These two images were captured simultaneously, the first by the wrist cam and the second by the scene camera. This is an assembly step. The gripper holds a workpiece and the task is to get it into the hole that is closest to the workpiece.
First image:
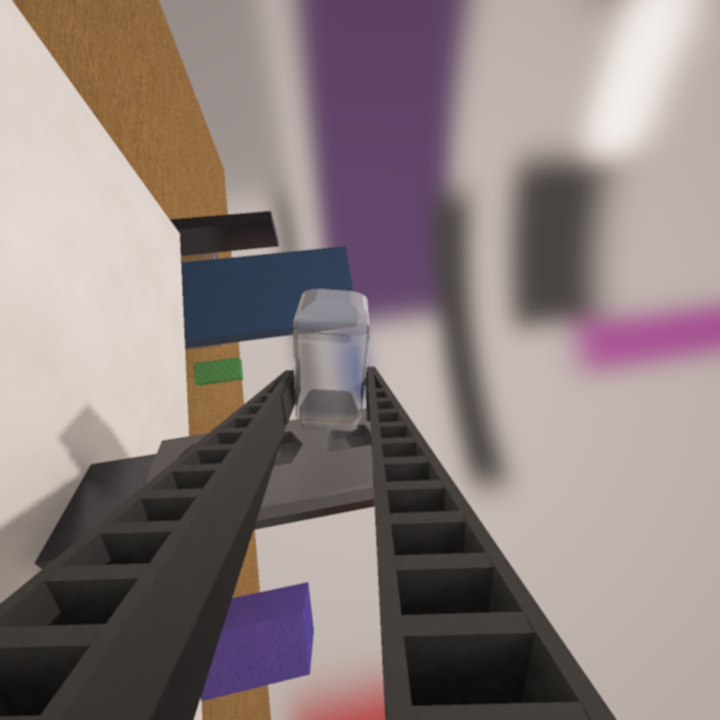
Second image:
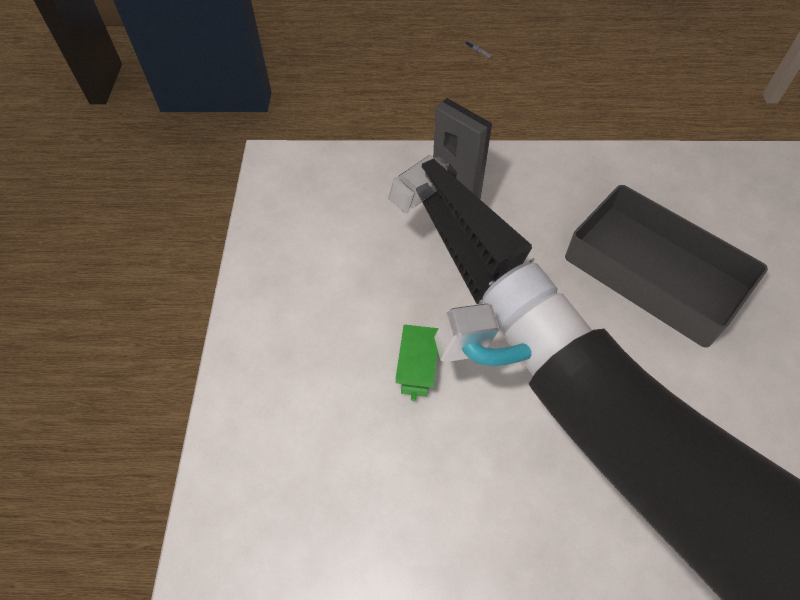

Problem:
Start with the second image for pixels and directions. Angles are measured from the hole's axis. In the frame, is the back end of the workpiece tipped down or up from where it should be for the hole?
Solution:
up
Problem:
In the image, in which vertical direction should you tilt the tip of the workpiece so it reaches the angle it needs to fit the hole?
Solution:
Up
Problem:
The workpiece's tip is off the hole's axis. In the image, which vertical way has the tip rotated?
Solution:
Down
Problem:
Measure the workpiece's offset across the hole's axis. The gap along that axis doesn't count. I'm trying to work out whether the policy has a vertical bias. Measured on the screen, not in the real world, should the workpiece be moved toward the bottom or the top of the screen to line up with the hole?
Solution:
Top
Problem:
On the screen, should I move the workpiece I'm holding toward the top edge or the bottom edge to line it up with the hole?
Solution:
top
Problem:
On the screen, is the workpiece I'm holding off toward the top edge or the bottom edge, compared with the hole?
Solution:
bottom
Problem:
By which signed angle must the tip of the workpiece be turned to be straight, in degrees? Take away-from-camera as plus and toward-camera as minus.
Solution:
-6°
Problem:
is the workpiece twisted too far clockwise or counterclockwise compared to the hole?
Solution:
clockwise
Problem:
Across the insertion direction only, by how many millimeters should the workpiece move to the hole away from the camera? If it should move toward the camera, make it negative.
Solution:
-3.9 mm
